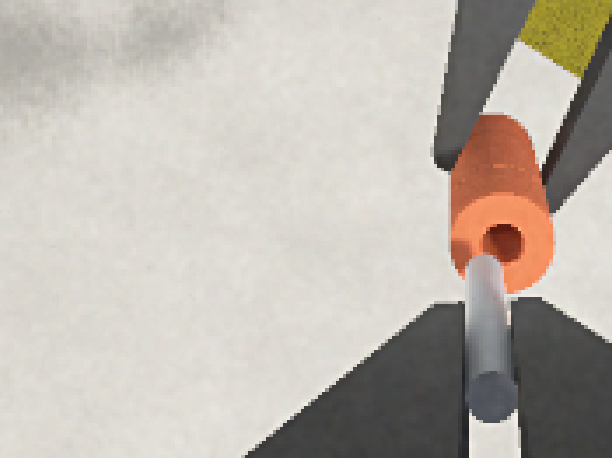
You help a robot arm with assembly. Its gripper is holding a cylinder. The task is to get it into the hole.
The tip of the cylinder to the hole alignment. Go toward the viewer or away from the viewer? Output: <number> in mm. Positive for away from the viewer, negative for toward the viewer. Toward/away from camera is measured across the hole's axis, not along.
-1
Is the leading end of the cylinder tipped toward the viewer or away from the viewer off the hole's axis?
Away
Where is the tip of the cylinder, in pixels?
(483, 272)
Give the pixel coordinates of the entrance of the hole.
(502, 244)
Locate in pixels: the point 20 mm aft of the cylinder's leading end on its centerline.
(486, 313)
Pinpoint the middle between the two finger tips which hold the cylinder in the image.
(488, 332)
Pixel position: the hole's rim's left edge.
(481, 246)
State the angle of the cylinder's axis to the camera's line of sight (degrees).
16°
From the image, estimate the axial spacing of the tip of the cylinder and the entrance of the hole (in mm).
9 mm
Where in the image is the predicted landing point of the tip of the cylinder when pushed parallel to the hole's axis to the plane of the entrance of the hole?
(482, 249)
